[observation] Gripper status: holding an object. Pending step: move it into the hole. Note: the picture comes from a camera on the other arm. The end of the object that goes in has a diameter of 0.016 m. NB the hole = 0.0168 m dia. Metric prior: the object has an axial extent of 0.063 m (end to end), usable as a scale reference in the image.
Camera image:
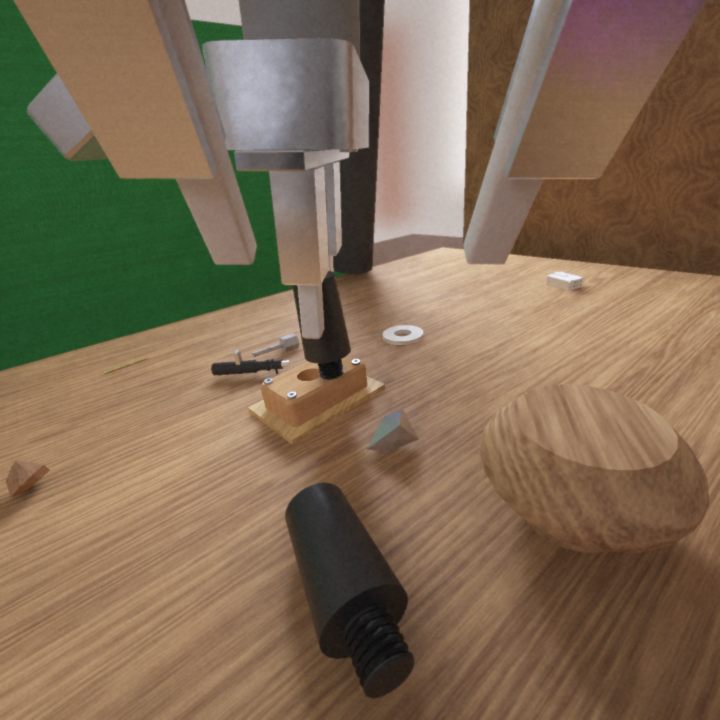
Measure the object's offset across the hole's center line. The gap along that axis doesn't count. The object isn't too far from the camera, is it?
No, it isn't.
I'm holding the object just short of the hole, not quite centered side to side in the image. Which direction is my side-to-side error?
Rightward.
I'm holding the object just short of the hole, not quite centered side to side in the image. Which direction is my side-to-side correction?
Leftward.
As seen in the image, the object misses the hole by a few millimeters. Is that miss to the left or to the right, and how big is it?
To the right, 14.2 mm
